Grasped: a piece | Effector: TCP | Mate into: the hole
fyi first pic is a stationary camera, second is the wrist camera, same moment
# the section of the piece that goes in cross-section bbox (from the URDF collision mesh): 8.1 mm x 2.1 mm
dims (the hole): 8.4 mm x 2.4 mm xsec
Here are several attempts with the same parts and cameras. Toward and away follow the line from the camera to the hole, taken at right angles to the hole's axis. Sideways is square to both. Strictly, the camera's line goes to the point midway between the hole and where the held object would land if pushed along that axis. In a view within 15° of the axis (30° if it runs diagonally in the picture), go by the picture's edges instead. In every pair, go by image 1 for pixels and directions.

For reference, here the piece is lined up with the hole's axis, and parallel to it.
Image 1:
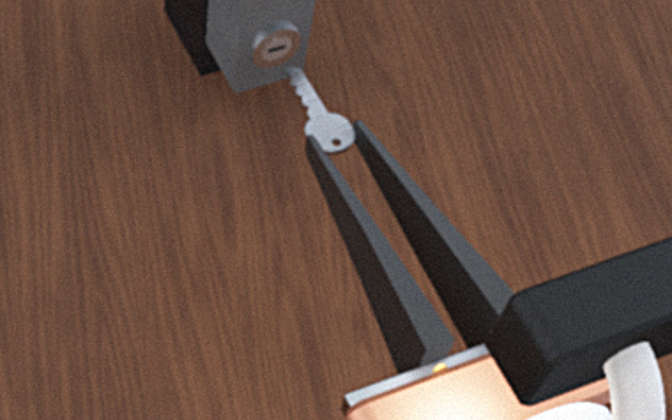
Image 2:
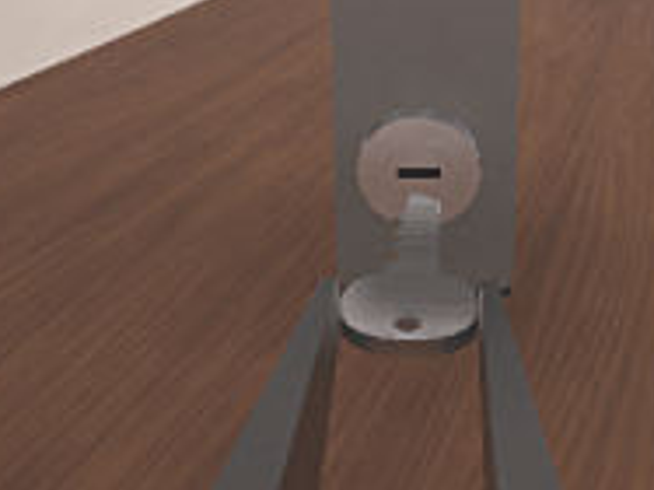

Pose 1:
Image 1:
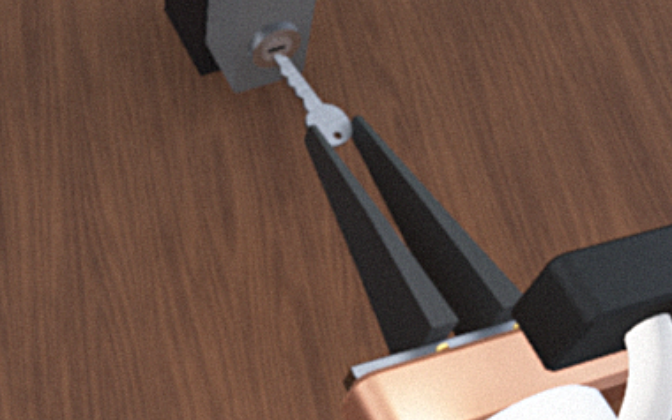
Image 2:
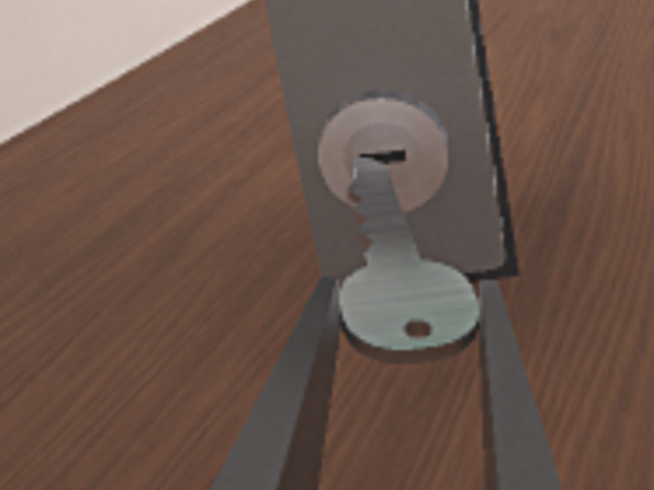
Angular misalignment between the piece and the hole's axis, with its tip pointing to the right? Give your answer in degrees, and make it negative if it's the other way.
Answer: -5
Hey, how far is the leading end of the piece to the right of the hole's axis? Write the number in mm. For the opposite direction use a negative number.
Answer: -2
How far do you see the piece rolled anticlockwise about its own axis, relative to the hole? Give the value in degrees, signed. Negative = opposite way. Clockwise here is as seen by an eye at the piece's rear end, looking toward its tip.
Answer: -9
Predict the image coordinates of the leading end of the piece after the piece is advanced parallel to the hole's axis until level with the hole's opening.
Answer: (270, 48)

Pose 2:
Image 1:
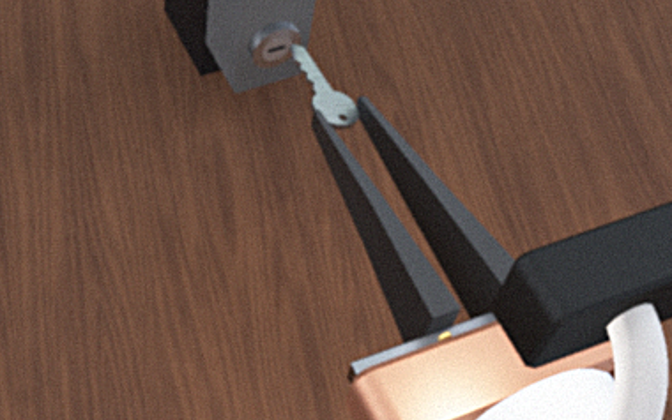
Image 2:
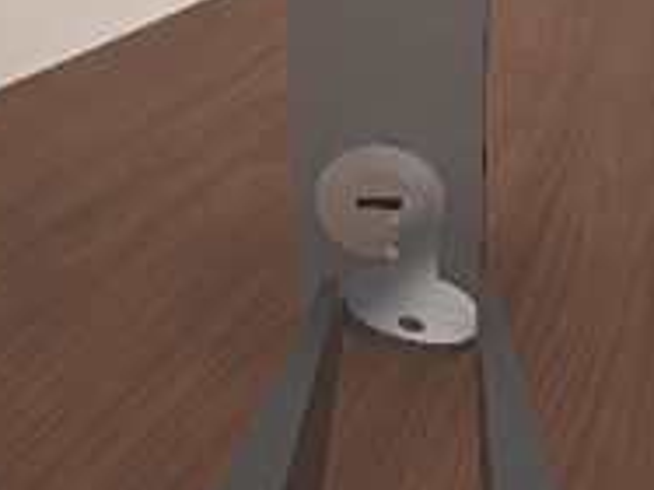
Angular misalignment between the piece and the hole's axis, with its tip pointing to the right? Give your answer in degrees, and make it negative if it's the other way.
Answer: -1
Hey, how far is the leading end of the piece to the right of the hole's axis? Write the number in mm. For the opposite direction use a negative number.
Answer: 6
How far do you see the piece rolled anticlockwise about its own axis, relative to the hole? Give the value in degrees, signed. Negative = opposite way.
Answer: -15
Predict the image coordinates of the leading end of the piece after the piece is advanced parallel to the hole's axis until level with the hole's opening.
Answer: (289, 42)

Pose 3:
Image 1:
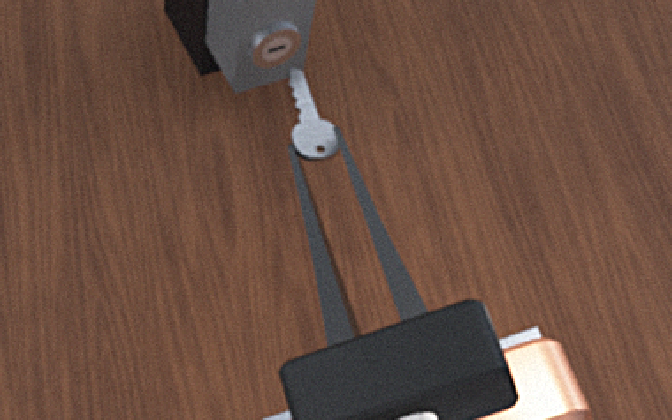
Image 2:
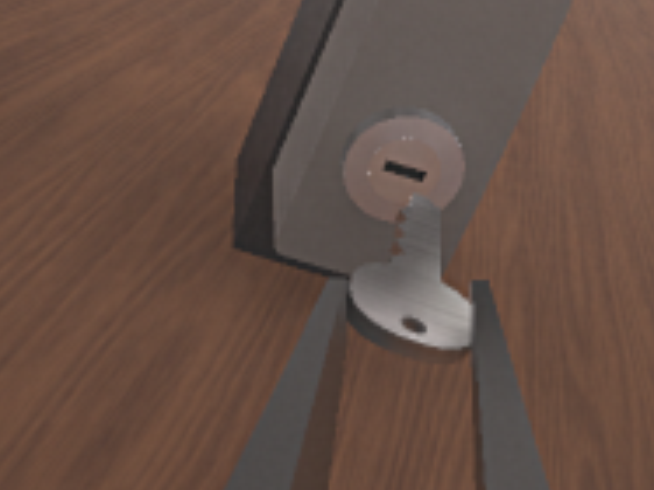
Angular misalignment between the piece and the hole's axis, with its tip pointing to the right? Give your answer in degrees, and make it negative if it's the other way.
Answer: 10
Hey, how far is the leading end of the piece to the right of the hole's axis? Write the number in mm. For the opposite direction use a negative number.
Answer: 1
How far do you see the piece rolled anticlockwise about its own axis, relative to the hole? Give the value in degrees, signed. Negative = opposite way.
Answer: 0
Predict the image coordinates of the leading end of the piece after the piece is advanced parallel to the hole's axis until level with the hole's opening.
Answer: (277, 46)

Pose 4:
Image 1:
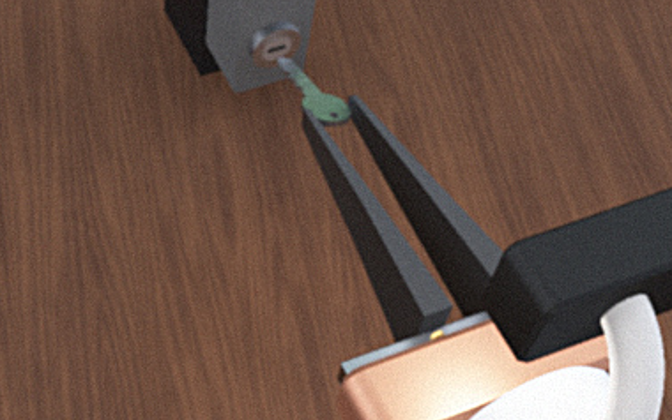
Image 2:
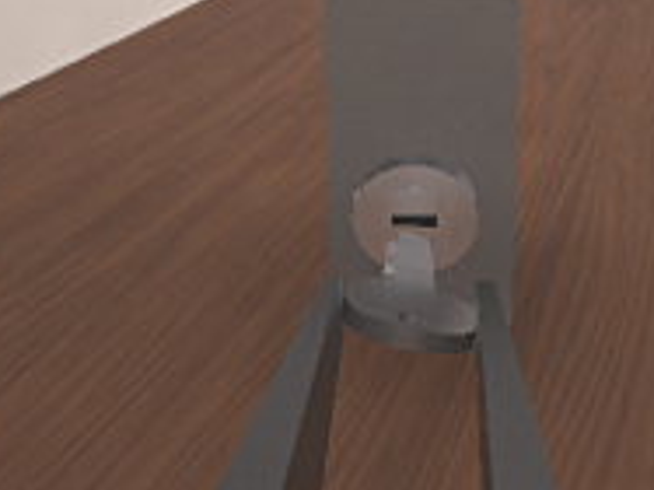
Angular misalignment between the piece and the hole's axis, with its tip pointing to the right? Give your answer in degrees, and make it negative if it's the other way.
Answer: -7
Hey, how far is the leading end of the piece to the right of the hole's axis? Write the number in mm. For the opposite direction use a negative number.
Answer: -1
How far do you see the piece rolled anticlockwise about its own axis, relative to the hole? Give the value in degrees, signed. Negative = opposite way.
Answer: -14
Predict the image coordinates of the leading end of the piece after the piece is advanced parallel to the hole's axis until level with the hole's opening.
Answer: (274, 49)

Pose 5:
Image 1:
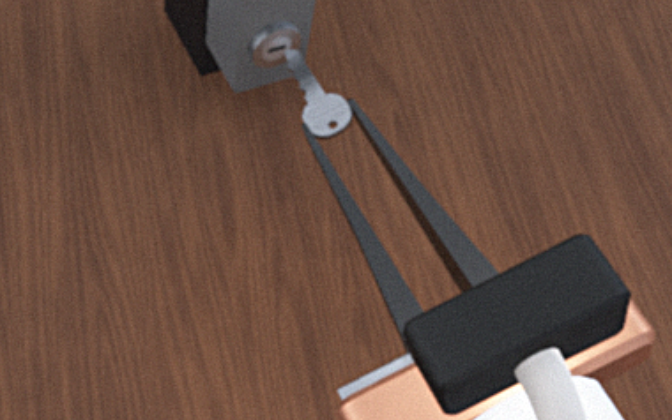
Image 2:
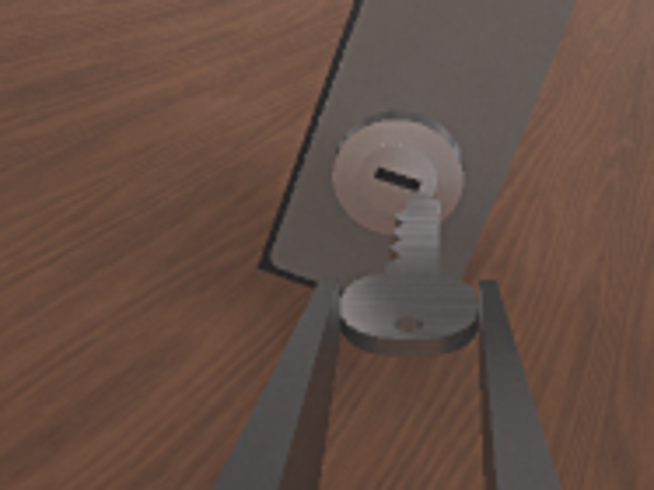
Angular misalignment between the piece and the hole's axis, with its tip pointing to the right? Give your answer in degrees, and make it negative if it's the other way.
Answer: 0
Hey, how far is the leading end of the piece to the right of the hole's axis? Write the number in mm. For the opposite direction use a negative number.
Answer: 3
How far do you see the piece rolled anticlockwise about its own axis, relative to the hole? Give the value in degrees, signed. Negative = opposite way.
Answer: 20
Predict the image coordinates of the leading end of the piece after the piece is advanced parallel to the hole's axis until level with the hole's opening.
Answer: (285, 49)
